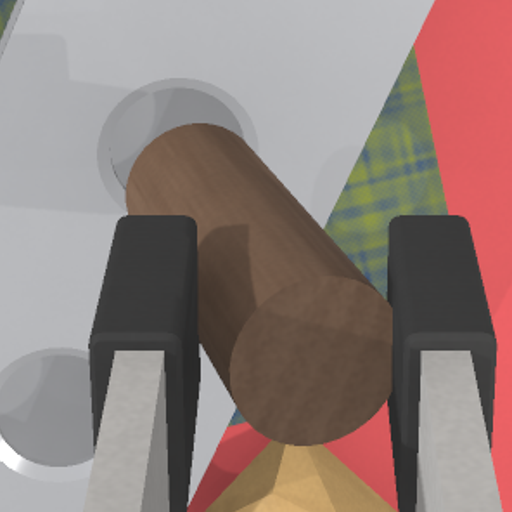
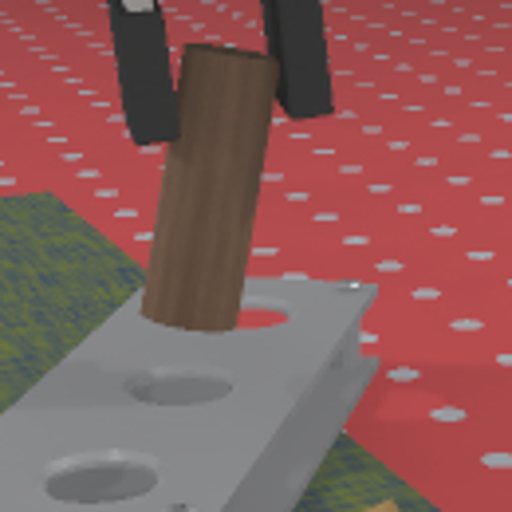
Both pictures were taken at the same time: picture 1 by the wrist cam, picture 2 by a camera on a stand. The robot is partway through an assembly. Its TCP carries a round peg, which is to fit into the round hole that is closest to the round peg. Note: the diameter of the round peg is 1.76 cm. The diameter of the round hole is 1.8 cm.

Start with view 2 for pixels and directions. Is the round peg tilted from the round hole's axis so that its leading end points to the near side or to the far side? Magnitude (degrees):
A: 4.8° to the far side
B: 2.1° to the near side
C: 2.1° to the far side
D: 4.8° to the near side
D
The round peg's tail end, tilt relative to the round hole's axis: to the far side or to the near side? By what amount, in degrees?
4.8° to the far side
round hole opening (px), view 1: [178, 154]
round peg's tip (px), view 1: [194, 190]
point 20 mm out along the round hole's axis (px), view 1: [184, 218]
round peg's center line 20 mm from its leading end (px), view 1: [236, 249]
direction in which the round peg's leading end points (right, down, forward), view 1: [-0.30, -0.24, 0.92]
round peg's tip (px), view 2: [188, 318]
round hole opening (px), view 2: [182, 384]
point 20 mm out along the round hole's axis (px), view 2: [178, 278]
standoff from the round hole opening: 12 mm
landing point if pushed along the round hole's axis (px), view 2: [190, 383]
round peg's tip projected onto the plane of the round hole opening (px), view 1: [190, 152]
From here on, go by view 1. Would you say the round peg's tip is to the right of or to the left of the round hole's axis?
right
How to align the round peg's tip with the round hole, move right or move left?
left
